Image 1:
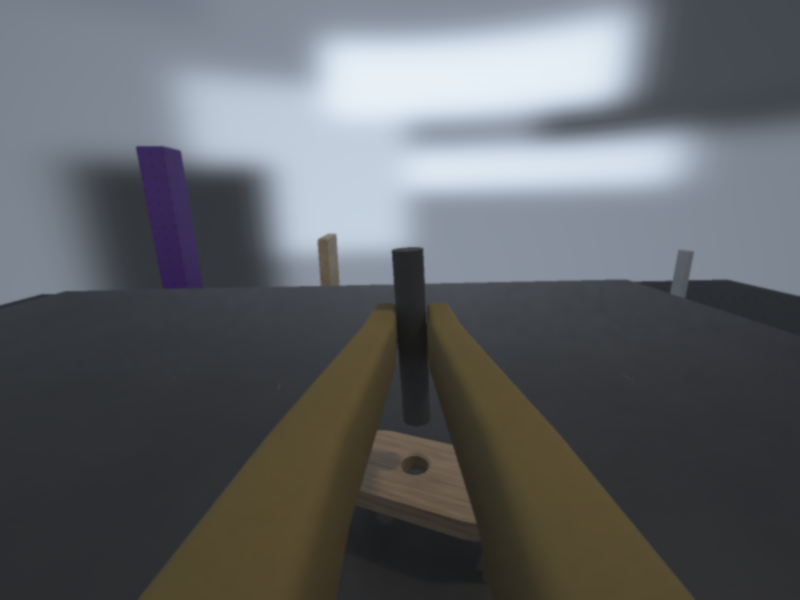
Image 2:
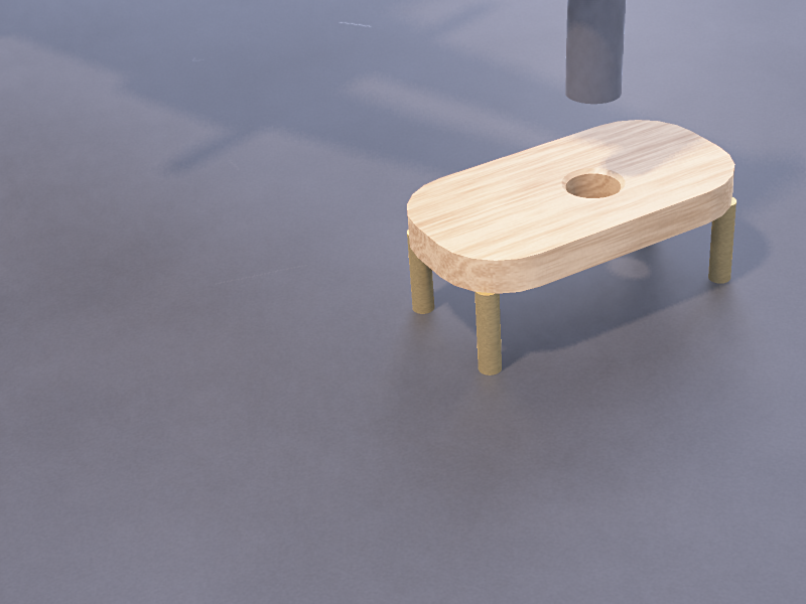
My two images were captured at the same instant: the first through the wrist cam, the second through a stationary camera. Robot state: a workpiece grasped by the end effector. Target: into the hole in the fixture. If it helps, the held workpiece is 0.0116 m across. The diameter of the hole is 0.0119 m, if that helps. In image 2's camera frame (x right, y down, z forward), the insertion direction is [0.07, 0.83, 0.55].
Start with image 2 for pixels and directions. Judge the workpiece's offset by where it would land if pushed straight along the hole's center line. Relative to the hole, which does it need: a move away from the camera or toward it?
away
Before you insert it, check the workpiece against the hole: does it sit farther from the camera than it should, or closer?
Closer
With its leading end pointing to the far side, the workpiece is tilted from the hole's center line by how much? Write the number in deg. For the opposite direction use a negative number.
-2.2
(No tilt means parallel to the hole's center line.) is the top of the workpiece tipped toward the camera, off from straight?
no
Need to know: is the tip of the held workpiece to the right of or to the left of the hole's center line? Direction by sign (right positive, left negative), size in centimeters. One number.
-0.02
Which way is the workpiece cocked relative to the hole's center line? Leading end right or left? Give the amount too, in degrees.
Left, 1.5 deg
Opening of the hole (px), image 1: (414, 463)
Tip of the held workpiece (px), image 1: (416, 418)
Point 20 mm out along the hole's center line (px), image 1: (414, 422)
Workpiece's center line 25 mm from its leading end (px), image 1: (413, 362)
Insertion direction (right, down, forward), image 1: [0.02, 0.96, 0.26]
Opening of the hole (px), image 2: (593, 182)
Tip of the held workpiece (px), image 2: (593, 92)
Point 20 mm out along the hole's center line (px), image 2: (594, 98)
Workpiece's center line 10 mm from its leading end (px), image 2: (594, 47)
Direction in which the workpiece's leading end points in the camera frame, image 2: [0.04, 0.85, 0.52]
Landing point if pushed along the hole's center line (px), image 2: (592, 185)
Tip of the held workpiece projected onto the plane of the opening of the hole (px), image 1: (417, 462)
